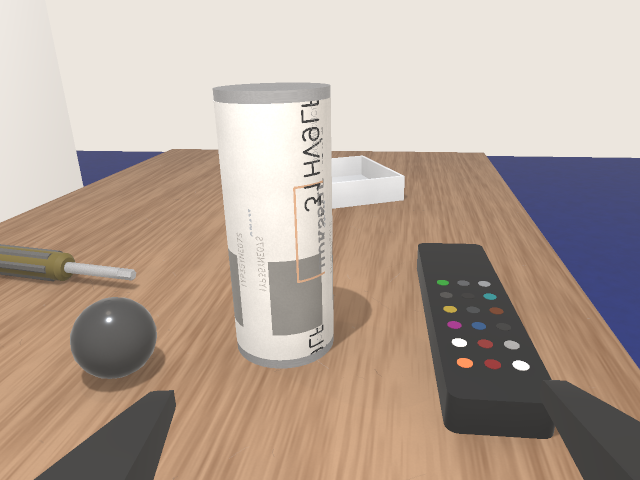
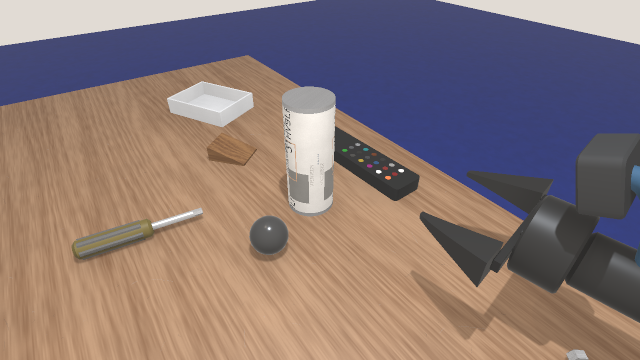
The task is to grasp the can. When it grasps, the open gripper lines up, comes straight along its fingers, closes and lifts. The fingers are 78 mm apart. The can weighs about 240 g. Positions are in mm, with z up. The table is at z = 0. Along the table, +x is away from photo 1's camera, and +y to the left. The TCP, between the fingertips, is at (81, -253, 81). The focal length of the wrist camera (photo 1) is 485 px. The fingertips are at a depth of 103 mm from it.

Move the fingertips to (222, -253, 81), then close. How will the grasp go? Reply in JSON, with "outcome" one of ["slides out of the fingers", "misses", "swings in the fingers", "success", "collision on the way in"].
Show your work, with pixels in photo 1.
Open fingertips: (256, 202) and (417, 198)
Their height above the table: 81 mm
Way in: a finger hits the can at (251, 218).
Answer: {"outcome": "collision on the way in"}

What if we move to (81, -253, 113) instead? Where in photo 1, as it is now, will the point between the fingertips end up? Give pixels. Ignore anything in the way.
(359, 253)

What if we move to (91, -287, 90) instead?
(504, 328)

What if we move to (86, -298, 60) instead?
(541, 445)

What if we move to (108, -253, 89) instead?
(350, 299)

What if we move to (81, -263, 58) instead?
(398, 476)
